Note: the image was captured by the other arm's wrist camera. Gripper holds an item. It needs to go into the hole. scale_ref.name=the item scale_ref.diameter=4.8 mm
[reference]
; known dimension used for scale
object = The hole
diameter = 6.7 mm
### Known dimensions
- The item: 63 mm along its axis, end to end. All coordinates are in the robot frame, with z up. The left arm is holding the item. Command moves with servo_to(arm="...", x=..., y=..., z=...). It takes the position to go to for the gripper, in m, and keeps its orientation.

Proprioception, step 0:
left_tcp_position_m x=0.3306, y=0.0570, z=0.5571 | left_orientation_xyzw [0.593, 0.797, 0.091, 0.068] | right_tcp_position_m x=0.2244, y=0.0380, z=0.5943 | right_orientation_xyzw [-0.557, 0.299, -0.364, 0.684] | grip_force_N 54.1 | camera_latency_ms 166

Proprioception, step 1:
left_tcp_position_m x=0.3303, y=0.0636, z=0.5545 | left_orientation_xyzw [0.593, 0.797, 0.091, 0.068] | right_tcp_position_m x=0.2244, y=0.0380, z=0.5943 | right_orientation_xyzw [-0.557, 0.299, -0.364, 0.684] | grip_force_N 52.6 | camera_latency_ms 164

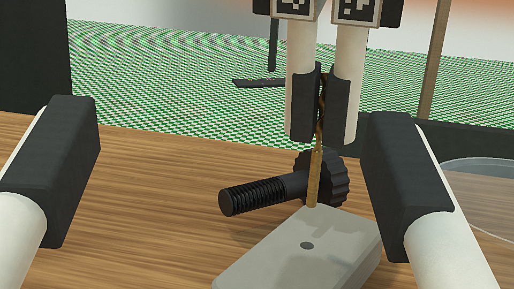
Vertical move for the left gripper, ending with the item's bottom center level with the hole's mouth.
servo_to(arm="left", x=0.3303, y=0.0636, z=0.5334)
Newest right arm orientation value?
[-0.557, 0.299, -0.364, 0.684]
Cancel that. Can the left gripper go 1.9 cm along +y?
servo_to(arm="left", x=0.3303, y=0.0826, z=0.5545)
